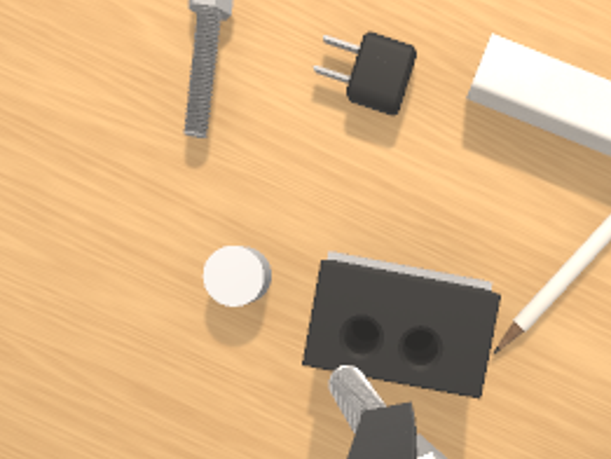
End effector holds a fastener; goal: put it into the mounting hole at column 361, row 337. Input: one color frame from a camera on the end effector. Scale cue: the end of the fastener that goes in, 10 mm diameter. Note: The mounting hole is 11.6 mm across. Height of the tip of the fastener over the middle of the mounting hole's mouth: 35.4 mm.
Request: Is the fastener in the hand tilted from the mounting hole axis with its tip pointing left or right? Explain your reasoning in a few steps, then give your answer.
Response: Tip at [346, 381]
10 mm back along its center line: [355, 396]
If it were straight, that would be at [342, 389]
The difference has a component of 12.2 px right
At about 3.97 px/mm, that's 12.2 / 3.97 = 3.1 mm
Its rear end leans asin(3.1 / 10) = 18° that way, so its tip points left
So: left
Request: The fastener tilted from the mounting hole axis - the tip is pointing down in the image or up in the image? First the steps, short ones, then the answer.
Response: Tip at [346, 381]
10 mm back along its center line: [355, 396]
If it were straight, that would be at [342, 389]
The difference has a component of 7.3 px down in the image
At about 3.93 px/mm, that's 7.3 / 3.93 = 1.9 mm
Its rear end leans asin(1.9 / 10) = 11° that way, so its tip points up in the image
So: up
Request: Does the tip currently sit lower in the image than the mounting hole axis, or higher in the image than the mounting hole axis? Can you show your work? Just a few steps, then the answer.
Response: Tip at [346, 381], mounting hole at [361, 337]
Gap along the axis ≈ 35.4 mm
Pushed straight in, it lands at [355, 360]
Its miss has a component of 23.3 px down in the image
Scale that way ≈ 3.08 px/mm
Offset = 23.3 / 3.08 = 7.6 mm
So: lower
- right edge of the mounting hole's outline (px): [379, 337]
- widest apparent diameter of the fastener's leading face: 36 px
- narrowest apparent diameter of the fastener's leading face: 32 px
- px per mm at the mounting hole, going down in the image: 3.1
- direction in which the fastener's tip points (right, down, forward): [-0.31, -0.24, 0.92]
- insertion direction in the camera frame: [0.00, -0.06, 1.00]
